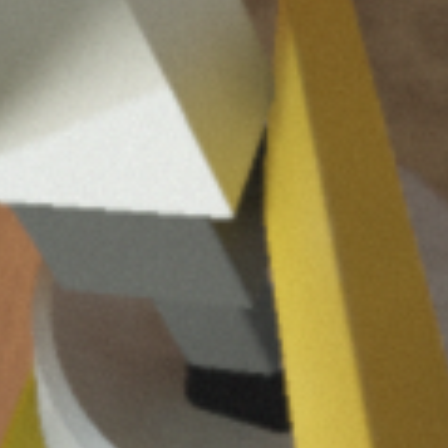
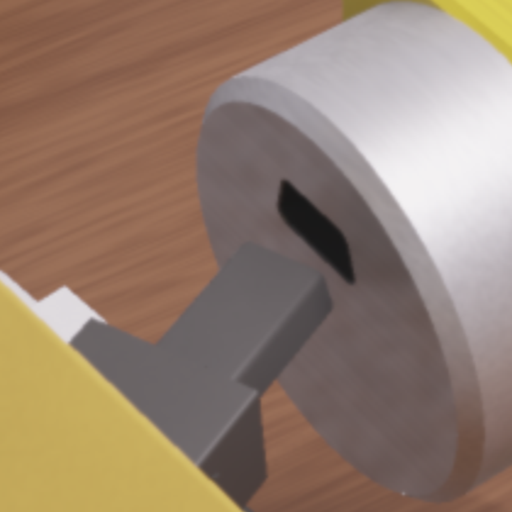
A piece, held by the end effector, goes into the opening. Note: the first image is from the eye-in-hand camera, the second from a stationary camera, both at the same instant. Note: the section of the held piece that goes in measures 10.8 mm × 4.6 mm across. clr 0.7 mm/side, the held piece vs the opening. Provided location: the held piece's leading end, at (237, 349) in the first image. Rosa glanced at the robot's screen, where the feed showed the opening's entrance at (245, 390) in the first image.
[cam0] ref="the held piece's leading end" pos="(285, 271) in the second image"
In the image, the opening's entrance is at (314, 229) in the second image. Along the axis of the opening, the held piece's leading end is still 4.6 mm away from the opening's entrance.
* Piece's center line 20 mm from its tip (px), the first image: (169, 223)
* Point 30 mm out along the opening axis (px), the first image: (273, 232)
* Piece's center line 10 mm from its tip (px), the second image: (227, 341)
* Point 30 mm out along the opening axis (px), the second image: (44, 374)
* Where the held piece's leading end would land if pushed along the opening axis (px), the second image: (325, 250)
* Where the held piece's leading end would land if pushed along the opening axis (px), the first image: (234, 370)
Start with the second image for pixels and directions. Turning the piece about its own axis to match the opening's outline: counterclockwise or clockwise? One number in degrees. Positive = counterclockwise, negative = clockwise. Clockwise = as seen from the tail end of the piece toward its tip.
0
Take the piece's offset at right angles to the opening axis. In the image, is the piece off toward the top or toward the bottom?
Bottom
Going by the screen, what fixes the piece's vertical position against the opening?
Bring it higher
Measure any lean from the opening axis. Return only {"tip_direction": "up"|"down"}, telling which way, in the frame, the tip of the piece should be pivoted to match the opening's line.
{"tip_direction": "down"}
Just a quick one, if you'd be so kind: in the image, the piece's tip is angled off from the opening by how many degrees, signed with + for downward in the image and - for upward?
-18°
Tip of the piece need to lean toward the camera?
Yes
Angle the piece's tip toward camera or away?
toward
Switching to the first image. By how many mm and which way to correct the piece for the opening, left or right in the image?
1 mm right
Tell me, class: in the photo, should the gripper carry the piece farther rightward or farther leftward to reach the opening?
It should carry it farther rightward.
